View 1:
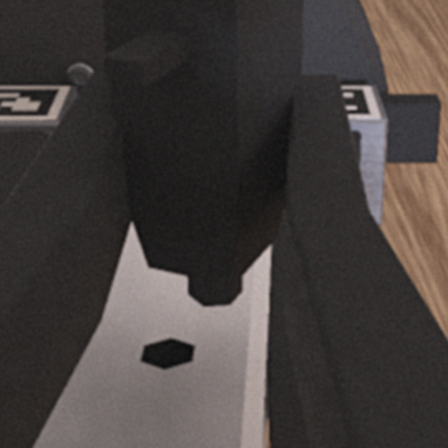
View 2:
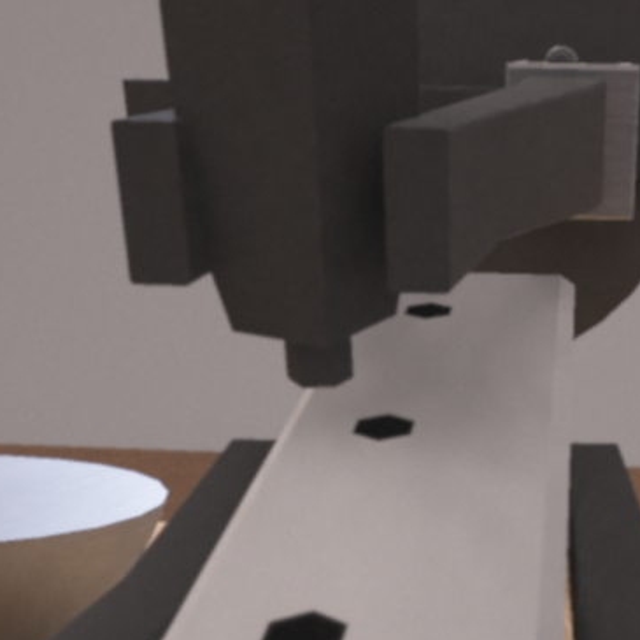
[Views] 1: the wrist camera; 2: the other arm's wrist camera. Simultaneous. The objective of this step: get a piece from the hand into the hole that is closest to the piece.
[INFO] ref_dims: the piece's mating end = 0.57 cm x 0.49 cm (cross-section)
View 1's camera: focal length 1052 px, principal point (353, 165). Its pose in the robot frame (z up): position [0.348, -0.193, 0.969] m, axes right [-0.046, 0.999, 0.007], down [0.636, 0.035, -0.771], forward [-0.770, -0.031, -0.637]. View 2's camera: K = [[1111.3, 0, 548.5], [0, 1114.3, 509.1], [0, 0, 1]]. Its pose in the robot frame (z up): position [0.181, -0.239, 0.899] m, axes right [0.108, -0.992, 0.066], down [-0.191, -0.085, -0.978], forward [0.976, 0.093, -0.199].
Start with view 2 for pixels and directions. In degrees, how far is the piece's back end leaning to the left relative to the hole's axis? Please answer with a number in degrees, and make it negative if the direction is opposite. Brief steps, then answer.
Tip at (320, 378)
20 mm back along its center line: (303, 134)
If it were straight, that would be at (299, 136)
The difference has a component of 3.3 px to the right
At about 13.15 px/mm, that's 3.3 / 13.15 = 0.3 mm
Its back end leans asin(0.3 / 20) = 1° that way, so its tip points to the left
So: -1
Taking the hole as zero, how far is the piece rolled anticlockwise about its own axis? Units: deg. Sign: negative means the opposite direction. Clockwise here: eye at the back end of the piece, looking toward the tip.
-23
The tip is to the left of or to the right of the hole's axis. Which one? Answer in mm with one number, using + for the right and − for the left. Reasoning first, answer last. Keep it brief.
Tip at (320, 378), hole at (383, 427)
Gap along the axis ≈ 5.5 mm
Pushed straight in, it lands at (325, 437)
Its miss has a component of 58.8 px to the left
Scale that way ≈ 11.37 px/mm
Offset = 58.8 / 11.37 = 5.2 mm
So: -5.2
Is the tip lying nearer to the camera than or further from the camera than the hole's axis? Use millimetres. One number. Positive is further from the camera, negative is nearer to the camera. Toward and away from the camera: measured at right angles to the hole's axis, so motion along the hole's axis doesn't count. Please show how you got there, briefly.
View 2: tip at (320, 378), hole at (383, 427)
View 1: tip at (215, 294), hole at (168, 353)
Let g be the gap along the axis, d the offset away from view 2's camera, and s the offset to the right in view 2
s ≈ -5.2 mm
In view 2 it looks 4.4 mm out along the axis: 0.91 g + 0.41 d + 0.01 s = 4.4
In view 1 it looks 5.6 mm out along the axis: 0.85 g - 0.53 d - 0.04 s = 5.6
Solving: g = 5.5 mm, d = -1.4 mm
So: -1.4
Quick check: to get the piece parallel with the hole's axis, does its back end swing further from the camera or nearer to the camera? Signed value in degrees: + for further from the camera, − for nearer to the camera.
-3
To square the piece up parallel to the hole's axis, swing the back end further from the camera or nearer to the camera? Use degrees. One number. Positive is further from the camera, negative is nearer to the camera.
-3
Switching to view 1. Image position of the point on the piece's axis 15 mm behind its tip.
(212, 161)
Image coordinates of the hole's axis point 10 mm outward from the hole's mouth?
(164, 266)
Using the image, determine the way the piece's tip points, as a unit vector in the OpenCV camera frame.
[-0.03, 0.91, 0.42]
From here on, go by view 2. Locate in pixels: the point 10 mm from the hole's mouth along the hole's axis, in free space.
(377, 320)
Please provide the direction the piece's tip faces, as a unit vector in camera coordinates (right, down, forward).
[-0.02, 0.90, 0.44]
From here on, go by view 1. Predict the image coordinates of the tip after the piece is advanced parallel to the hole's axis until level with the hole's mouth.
(216, 340)
